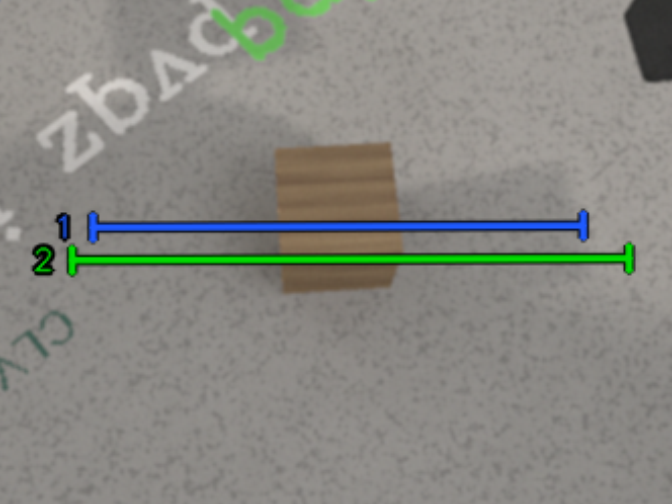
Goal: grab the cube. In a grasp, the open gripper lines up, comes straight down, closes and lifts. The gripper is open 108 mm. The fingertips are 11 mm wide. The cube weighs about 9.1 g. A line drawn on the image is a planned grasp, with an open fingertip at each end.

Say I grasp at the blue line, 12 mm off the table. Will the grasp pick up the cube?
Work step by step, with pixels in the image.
Open fingertips: (93, 227) and (583, 225)
Way in: clear.
The fingers overlap it by 13 mm from their tips.
Width at the pads: 24 mm
Once gripped, the pads press on it head-on.
Weight: about 9.1 g
Center of mass: (334, 221), 1 mm horizontally from the middle of where it's gripped
The pads can hold that.
Answer: Yes.
